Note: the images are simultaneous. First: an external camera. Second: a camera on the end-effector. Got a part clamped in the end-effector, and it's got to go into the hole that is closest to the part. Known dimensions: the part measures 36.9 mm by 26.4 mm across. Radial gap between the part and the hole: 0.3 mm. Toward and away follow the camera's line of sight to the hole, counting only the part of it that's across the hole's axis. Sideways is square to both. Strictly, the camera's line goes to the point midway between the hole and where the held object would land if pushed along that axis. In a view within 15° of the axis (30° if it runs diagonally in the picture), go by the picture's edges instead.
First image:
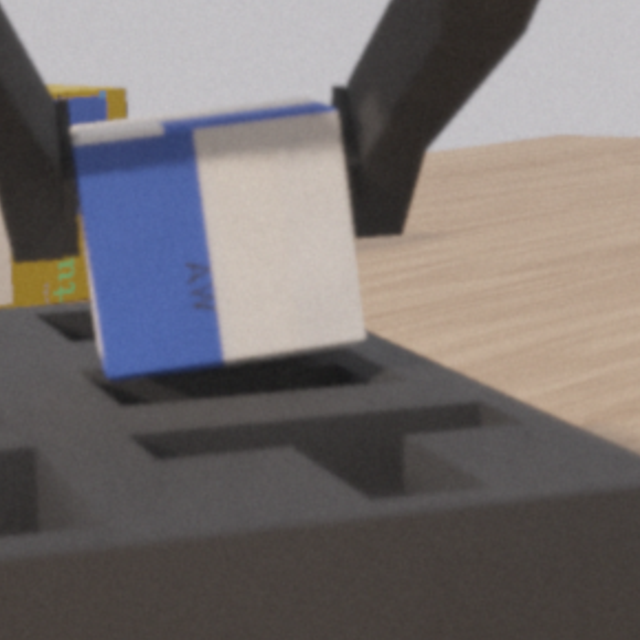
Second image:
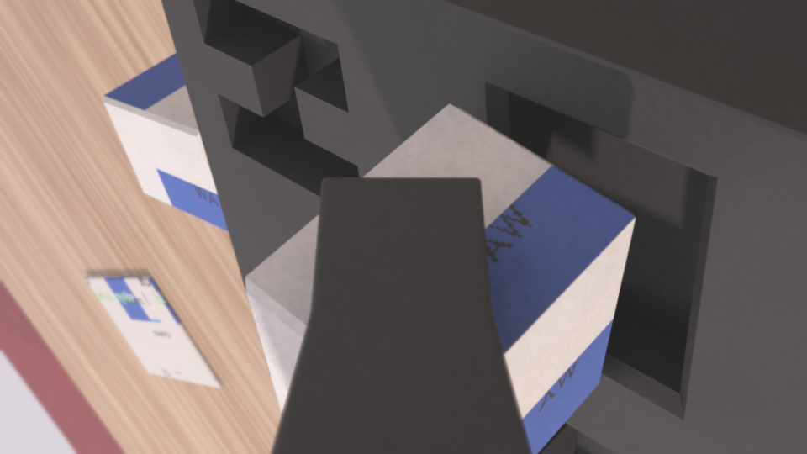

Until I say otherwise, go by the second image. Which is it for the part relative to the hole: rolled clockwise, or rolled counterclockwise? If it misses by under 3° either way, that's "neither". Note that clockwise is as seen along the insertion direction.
Clockwise
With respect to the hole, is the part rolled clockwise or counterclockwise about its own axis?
Clockwise
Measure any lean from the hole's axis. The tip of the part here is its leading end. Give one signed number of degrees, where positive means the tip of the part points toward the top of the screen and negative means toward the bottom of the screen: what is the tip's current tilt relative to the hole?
2
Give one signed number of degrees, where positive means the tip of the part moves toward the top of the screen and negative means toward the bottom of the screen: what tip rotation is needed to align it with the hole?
-2
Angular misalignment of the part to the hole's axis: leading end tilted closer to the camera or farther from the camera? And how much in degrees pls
Closer, 5°
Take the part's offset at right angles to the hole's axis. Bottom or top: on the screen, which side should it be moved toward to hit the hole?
bottom
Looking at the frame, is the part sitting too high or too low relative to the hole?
Too high
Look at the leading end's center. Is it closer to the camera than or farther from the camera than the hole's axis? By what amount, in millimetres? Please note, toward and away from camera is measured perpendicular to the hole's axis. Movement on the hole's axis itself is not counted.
Farther, 3.2 mm
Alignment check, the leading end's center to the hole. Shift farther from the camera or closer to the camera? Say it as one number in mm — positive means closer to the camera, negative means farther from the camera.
3.2
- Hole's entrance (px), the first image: (241, 375)
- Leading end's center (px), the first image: (229, 349)
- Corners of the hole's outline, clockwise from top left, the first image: (93, 371), (336, 350), (393, 379), (133, 403)
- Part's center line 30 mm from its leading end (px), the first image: (202, 147)
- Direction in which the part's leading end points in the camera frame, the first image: [0.11, 0.98, 0.16]
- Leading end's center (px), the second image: (533, 248)
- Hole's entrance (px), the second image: (588, 257)
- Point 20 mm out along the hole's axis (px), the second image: (488, 354)
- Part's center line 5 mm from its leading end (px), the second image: (509, 273)
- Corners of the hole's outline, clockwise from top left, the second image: (498, 99), (698, 184), (671, 403), (507, 311)
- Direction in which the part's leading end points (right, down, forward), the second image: [0.67, -0.60, 0.43]
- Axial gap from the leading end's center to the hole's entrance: 2.8 mm
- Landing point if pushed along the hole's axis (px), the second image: (546, 236)
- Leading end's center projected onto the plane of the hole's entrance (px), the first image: (230, 368)
